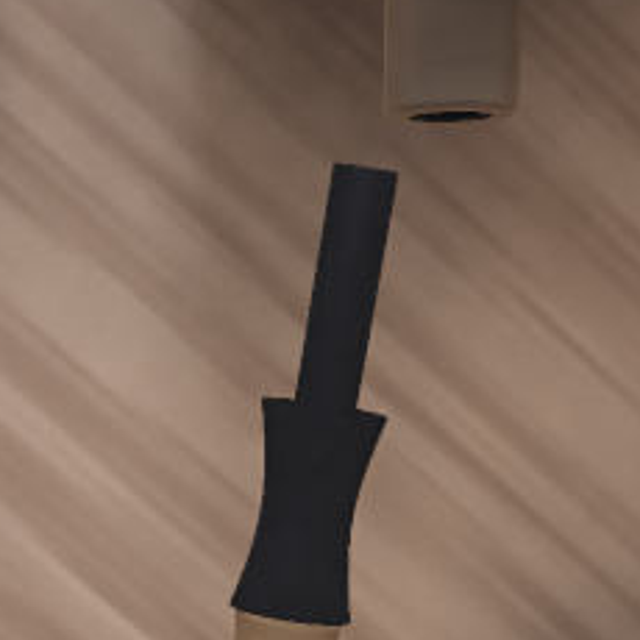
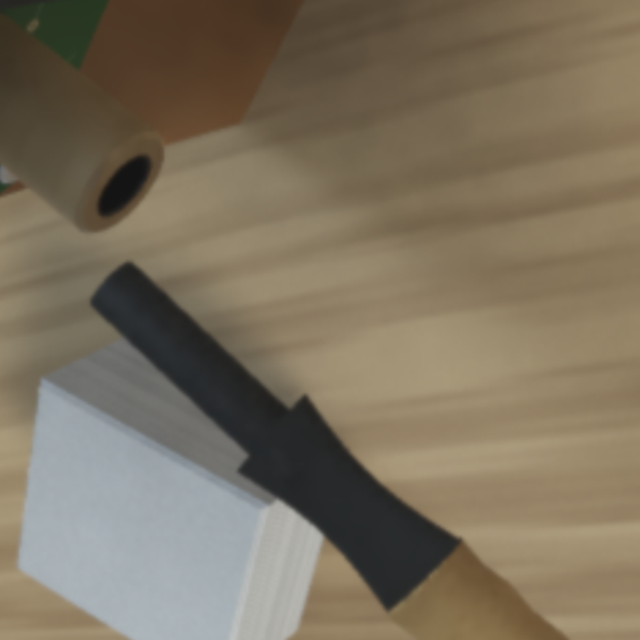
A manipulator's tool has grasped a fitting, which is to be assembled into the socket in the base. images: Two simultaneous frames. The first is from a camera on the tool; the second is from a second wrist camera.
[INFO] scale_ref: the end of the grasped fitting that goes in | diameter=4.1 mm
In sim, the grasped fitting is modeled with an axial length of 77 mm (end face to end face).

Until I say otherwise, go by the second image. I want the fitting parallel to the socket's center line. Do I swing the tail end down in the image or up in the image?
up
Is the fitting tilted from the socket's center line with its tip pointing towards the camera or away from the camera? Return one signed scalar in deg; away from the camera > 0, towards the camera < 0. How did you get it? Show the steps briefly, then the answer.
If it were straight, the fitting would be seen about 67° from end-on
It's seen about 78° from end-on
Its tail end leans 78 - 67 = 11° away from the camera, so its tip points towards the camera
Final answer: -11
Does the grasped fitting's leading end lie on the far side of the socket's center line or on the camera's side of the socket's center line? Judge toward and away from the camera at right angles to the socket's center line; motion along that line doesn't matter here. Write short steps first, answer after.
The second image: tip at (110, 282), socket at (124, 186)
The first image: tip at (366, 167), socket at (450, 116)
Let g be the gap along the axis, d the offset away from the second image's camera, and s the offset downward in the second image
s ≈ 5.5 mm
In the second image it looks 3.3 mm out along the axis: 0.9 g + 0.43 d - 0.01 s = 3.3
In the first image it looks -5.1 mm across the axis (right is positive): -0.68 d - 0.73 s = -5.1
Solving: g = 3.0 mm, d = 1.6 mm
Final answer: far side
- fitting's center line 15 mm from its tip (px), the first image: (324, 409)
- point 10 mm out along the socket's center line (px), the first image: (447, 283)
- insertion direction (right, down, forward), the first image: [-0.01, -0.97, -0.23]
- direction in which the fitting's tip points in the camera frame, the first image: [0.15, -0.93, -0.34]
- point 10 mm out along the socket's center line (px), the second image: (232, 273)
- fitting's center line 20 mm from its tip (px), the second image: (326, 486)
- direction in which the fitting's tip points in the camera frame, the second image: [-0.72, -0.68, -0.15]
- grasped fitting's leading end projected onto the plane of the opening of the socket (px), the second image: (78, 256)
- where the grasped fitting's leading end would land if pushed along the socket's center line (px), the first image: (366, 114)
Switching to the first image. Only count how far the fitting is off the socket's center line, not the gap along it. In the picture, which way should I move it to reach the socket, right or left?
right
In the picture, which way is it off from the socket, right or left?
left
